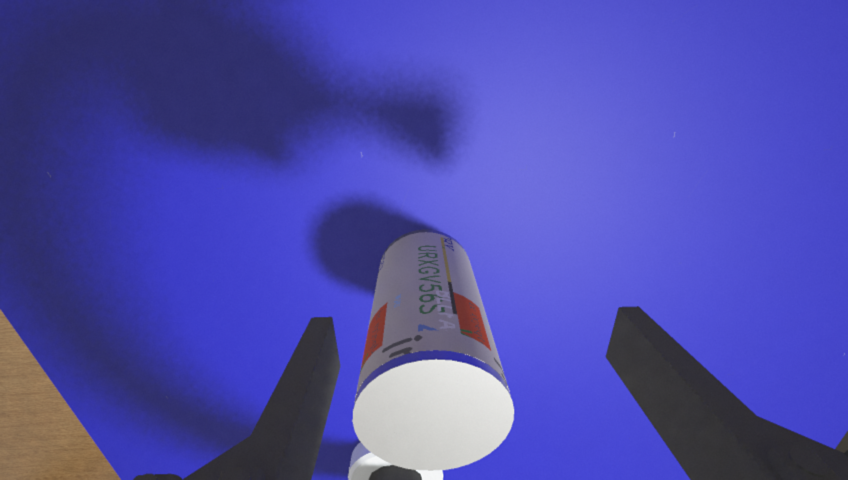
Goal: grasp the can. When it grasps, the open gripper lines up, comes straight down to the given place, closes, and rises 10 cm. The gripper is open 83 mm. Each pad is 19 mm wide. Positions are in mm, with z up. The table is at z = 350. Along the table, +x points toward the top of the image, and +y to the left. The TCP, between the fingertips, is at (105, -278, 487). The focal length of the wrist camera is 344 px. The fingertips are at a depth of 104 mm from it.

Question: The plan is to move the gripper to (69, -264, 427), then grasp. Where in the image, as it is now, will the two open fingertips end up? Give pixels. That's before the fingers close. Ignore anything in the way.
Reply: (340, 316) and (504, 310)

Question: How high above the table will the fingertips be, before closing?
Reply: 77 mm

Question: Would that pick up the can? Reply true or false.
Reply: true

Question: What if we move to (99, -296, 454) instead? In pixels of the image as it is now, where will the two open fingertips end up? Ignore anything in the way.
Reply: (401, 295) and (609, 288)

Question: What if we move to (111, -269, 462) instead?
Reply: (325, 281) and (555, 273)

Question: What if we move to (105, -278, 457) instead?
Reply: (353, 287) and (570, 280)

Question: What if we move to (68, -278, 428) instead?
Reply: (368, 318) and (533, 313)

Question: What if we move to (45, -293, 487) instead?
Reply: (394, 467) and (614, 458)

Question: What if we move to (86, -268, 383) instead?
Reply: (359, 247) and (497, 242)

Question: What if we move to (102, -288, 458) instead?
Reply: (380, 294) and (596, 287)

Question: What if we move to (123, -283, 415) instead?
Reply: (375, 206) and (551, 201)
